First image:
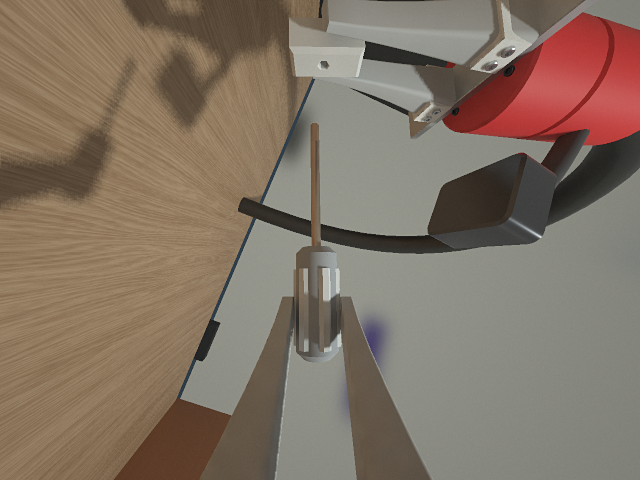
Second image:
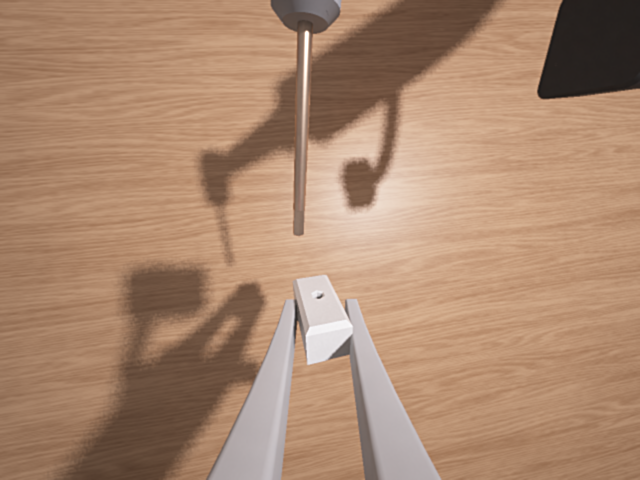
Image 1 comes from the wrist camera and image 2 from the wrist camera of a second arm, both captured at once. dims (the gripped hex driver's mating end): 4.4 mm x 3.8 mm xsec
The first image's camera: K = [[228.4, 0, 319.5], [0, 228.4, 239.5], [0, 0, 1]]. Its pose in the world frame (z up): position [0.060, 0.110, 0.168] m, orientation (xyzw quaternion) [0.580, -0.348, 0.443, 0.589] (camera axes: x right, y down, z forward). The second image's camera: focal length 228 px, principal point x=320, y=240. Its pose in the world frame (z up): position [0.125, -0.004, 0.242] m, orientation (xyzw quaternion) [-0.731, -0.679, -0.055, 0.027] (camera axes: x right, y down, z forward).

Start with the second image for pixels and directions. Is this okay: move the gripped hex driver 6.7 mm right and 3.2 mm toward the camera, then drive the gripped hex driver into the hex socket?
Not yet. Tilt the gripped hex driver's back end 5° left, pivoting on its tip. Then make that move, and push it straight in.
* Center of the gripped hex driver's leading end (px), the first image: x=314, y=124
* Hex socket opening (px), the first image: x=323, y=65
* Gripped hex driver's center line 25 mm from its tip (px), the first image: x=315, y=170
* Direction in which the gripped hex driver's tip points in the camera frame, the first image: [-0.01, -0.99, 0.16]
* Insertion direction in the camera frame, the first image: [0.00, -1.00, 0.07]
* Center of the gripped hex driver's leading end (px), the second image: x=298, y=234
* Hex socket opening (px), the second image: x=318, y=294
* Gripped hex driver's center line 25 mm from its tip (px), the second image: x=300, y=167
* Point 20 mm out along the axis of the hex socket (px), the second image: x=316, y=252
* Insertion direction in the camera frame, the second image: [0.02, 0.91, 0.40]
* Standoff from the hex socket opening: 26.7 mm
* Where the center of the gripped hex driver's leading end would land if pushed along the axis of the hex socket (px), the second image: x=302, y=291
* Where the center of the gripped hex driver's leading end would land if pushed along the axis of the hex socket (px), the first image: x=314, y=75
